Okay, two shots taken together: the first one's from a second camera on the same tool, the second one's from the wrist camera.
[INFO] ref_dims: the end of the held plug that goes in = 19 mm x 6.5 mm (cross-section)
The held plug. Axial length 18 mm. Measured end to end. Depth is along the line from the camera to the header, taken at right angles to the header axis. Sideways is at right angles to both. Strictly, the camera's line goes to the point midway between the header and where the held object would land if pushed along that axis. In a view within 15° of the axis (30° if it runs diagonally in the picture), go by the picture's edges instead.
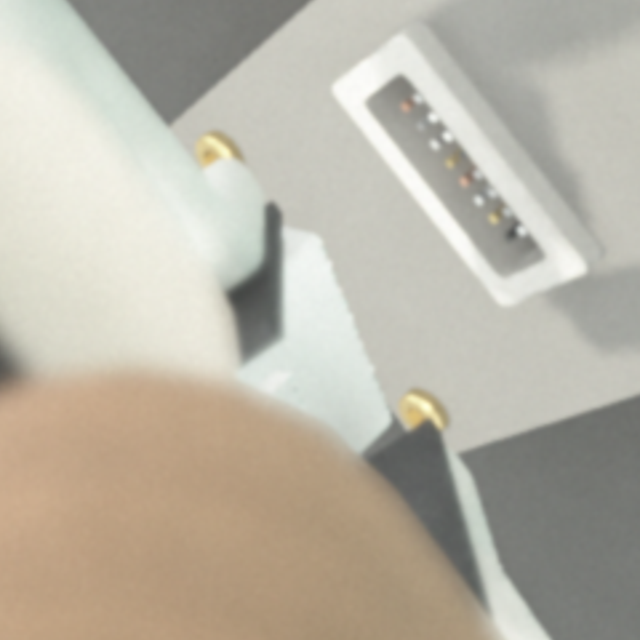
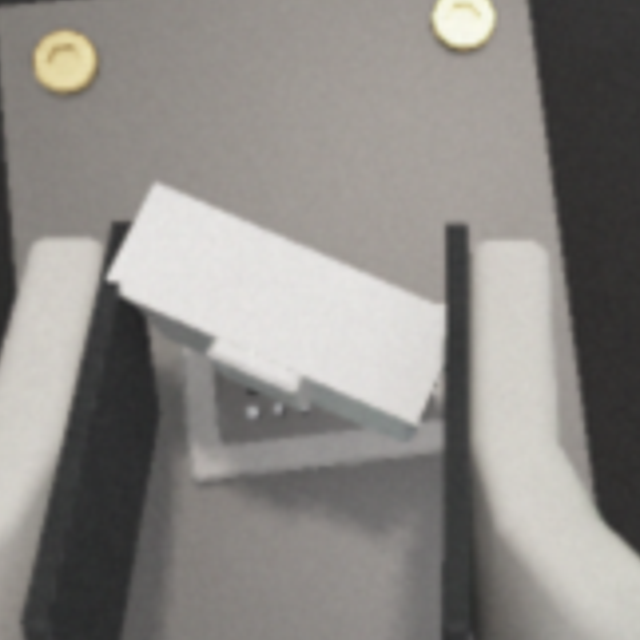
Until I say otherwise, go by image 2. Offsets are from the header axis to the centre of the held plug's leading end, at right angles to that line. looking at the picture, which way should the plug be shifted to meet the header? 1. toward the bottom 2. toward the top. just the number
1
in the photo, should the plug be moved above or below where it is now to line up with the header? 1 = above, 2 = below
2
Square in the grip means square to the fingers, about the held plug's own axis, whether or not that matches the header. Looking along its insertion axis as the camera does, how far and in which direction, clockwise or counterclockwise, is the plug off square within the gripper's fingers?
It's 23.6° clockwise off square in the fingers.
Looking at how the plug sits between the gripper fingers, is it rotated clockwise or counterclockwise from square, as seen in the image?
Clockwise
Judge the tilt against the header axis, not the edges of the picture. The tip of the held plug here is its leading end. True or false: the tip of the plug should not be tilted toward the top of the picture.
False
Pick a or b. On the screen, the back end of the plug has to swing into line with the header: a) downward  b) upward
a
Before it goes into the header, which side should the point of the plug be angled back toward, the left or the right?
It should be angled back toward the left.
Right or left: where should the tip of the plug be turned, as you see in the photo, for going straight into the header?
left
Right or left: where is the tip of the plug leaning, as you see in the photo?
right
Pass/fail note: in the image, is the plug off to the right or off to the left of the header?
Off to the left
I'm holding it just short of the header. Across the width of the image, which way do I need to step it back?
To the right.
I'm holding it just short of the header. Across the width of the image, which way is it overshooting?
To the left.
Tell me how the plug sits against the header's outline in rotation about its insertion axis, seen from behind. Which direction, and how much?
Clockwise, 30.9 degrees
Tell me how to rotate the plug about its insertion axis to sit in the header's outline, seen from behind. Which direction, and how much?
Counterclockwise, 30.9 degrees
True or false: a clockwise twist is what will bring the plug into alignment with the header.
False
